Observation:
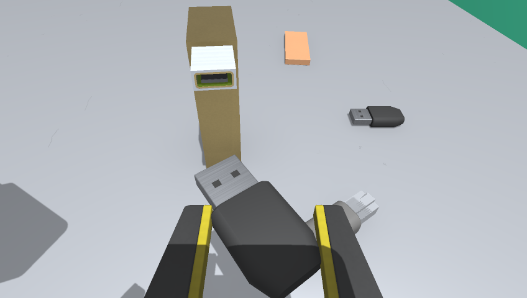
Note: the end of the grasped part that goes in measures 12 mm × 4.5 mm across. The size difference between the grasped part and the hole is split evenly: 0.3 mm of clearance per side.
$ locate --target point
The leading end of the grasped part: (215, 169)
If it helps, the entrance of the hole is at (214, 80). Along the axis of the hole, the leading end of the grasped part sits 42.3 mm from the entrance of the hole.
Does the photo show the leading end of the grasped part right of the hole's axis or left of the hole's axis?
left
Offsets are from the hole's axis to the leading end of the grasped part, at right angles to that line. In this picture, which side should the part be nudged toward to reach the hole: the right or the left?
It should be nudged toward the right.
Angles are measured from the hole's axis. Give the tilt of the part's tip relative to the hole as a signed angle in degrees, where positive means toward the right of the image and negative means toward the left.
-27°
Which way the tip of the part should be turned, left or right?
It should be turned to the right.
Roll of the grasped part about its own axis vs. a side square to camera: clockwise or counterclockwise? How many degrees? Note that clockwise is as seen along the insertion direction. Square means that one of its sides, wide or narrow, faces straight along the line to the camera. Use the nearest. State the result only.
16° clockwise
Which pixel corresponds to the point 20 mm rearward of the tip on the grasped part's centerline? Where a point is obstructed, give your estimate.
(259, 227)
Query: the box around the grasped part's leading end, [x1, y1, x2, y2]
[193, 153, 235, 184]
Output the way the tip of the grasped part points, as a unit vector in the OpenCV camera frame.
[-0.58, -0.61, 0.54]
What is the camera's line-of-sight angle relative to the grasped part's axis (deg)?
55
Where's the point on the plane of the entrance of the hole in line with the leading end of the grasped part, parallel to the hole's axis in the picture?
(212, 80)
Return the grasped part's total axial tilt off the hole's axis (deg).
27
